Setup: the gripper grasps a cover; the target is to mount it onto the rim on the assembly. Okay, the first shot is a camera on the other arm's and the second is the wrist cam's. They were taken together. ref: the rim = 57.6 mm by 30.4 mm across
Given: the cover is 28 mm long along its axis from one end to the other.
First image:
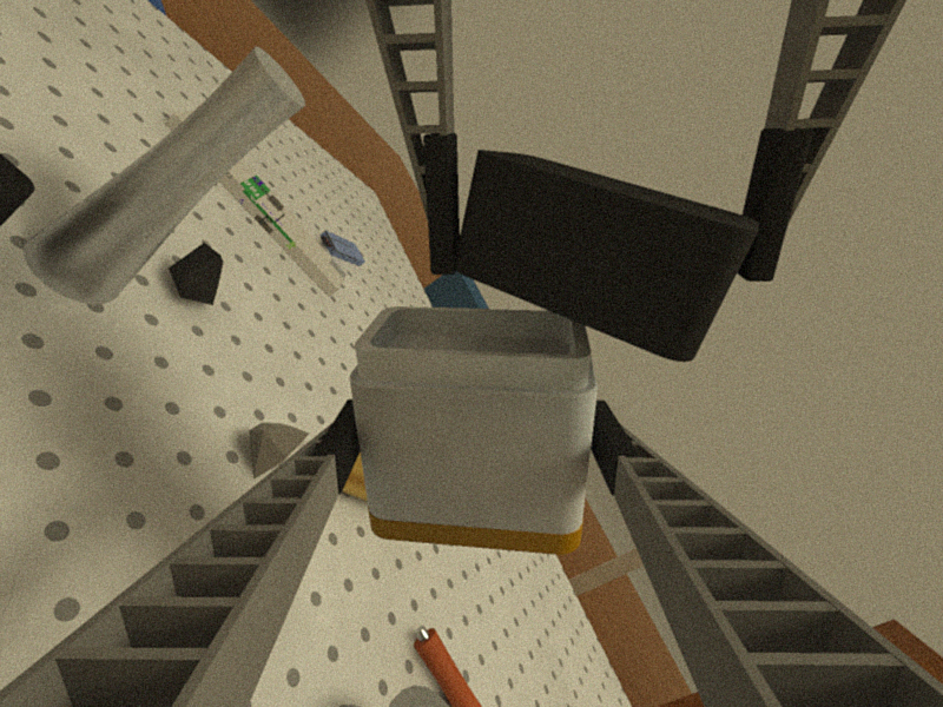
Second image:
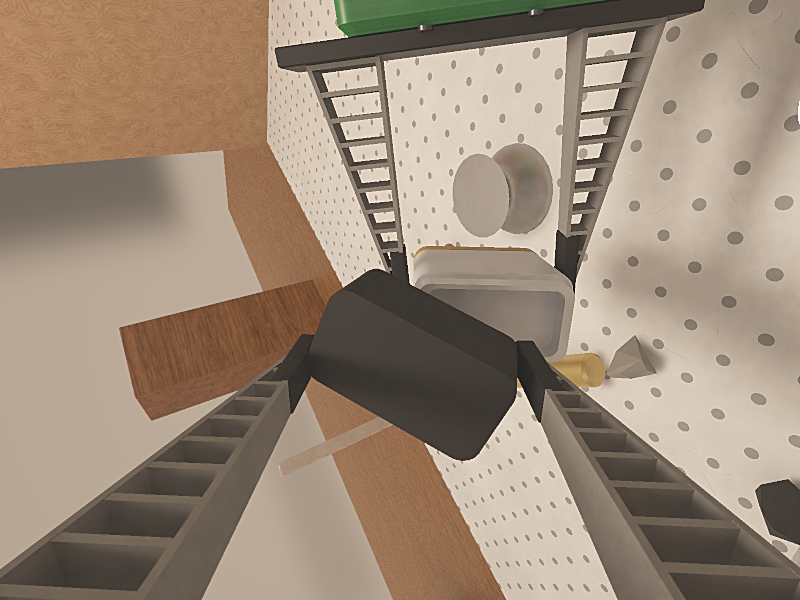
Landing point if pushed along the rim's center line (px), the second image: (424, 332)
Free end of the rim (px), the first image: (475, 329)
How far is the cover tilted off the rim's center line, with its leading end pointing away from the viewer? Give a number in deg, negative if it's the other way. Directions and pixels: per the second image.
+3.8
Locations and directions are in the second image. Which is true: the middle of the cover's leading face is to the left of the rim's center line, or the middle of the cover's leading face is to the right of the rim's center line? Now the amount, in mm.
Left, 26 mm
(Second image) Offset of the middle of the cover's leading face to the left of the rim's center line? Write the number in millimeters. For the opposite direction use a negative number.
+26
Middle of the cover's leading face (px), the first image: (577, 297)
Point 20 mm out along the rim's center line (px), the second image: (504, 346)
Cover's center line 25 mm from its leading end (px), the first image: (611, 199)
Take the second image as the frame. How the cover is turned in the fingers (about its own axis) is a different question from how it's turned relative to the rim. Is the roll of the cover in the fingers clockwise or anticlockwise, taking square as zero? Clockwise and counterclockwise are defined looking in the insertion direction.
Clockwise
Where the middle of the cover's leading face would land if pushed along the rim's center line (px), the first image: (575, 325)
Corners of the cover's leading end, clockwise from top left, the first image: (443, 267), (503, 250), (706, 326), (690, 369)
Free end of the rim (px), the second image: (493, 323)
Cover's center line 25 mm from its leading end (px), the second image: (406, 372)
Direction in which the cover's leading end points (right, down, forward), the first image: [-0.22, 0.86, 0.46]
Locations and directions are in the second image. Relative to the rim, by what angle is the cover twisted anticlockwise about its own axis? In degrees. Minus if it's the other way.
-23.3
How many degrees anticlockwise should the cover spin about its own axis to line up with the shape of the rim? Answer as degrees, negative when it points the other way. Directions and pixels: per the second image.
+23.3
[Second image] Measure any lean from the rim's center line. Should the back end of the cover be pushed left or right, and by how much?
Right, 13.0°
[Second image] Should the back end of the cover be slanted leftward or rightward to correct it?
It should be slanted rightward.
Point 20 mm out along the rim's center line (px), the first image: (474, 253)
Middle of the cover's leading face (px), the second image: (424, 341)
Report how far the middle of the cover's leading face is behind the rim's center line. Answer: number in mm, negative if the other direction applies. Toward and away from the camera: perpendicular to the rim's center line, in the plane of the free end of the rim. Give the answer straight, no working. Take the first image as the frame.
+4
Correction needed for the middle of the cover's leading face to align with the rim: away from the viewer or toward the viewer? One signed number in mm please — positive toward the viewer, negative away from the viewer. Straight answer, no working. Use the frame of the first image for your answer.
+4
